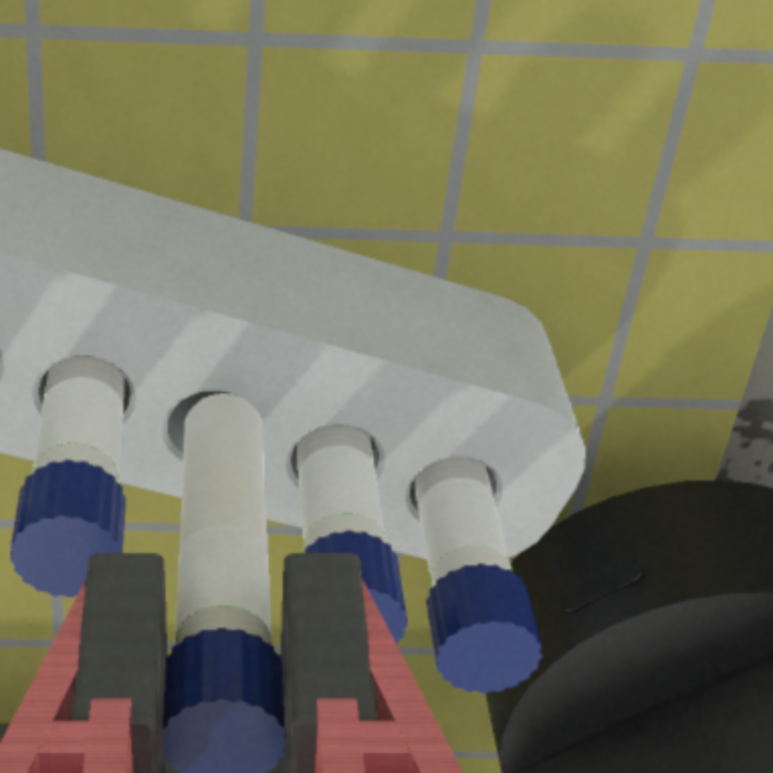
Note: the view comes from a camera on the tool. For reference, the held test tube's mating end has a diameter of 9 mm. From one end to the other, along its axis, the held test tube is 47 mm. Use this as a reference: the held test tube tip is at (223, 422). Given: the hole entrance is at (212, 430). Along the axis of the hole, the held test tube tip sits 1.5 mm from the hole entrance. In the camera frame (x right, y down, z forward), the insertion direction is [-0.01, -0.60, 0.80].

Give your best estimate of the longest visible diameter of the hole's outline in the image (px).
90 px
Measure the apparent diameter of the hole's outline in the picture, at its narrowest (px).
70 px
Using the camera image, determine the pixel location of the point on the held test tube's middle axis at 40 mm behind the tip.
(223, 682)
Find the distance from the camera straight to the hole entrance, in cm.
16.5 cm
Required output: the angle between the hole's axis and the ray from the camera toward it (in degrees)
39°
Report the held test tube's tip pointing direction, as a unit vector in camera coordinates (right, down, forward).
[0.00, -0.58, 0.82]
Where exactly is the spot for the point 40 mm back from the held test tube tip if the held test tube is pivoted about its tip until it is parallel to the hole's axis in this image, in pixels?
(228, 691)
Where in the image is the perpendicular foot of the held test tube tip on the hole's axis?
(212, 438)
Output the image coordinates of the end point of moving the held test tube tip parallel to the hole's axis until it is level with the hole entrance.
(223, 414)
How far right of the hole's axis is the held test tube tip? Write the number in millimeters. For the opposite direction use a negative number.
1.3
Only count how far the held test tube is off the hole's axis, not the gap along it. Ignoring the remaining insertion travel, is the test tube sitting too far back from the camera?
No.
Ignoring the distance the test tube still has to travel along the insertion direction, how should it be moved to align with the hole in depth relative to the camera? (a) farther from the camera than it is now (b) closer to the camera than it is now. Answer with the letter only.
a
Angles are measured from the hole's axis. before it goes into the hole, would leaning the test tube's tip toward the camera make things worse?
no
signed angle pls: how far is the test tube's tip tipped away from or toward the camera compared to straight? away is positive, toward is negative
+2°
